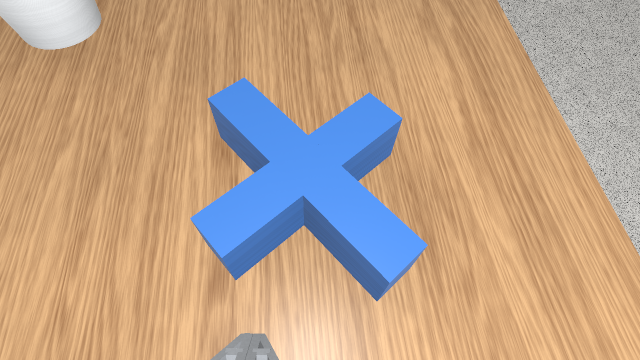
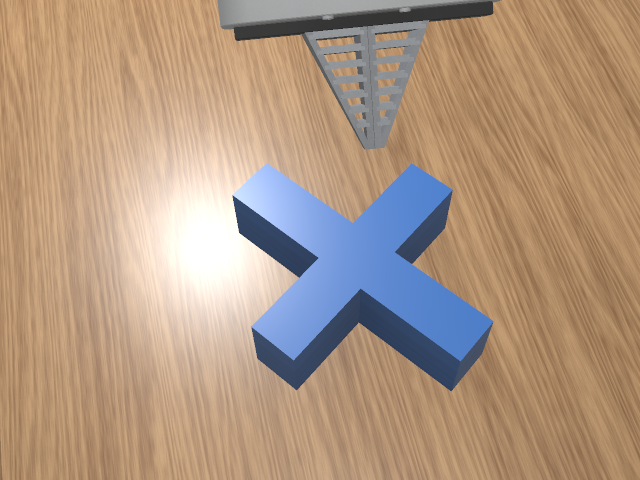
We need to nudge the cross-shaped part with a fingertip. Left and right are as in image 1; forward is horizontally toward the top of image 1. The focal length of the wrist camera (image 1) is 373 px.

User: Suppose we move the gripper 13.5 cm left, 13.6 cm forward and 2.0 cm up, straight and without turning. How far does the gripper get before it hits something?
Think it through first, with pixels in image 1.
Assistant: Path of the gripper's tip: [253, 342] to [9, 51]
Height above the table: 0.9 cm to 3.0 cm
Nothing is in the way.
Answer: All the way
